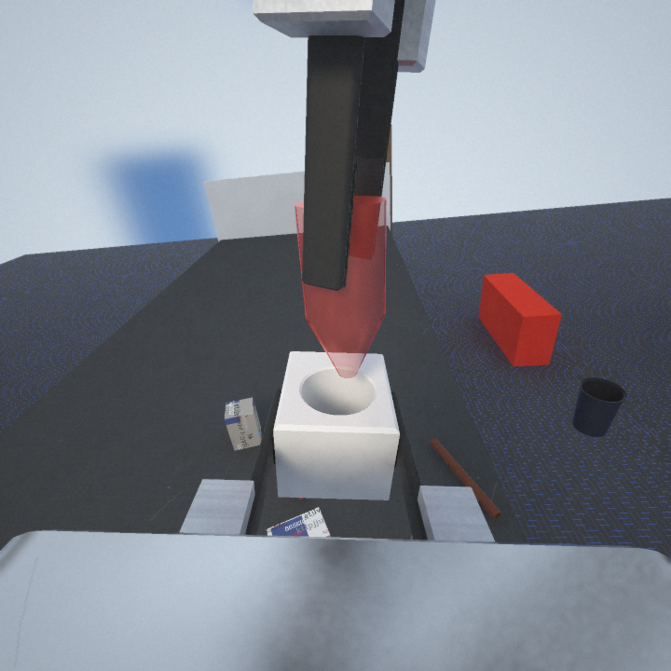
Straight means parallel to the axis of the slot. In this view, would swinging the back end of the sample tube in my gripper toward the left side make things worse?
Yes
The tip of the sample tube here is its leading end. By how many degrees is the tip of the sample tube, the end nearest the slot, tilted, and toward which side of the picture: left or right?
5.1° to the right
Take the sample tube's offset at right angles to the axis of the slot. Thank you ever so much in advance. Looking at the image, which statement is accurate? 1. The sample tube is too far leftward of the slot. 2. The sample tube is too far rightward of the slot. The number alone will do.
2
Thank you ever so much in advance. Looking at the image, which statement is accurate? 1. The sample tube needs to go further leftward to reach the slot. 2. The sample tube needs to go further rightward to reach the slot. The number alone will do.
1
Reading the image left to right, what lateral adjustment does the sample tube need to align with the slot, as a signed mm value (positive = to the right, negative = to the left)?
-3.2 mm
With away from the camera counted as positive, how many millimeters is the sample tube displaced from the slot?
-1.4 mm
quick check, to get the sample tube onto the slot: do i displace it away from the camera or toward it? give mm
away from the camera, 1.4 mm
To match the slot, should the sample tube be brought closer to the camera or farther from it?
Farther
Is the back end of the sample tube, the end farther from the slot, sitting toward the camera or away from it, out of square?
Away from it
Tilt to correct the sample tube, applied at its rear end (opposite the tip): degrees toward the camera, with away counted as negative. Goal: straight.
2.1°
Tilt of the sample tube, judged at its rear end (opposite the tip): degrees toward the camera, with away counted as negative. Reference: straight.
-2.1°
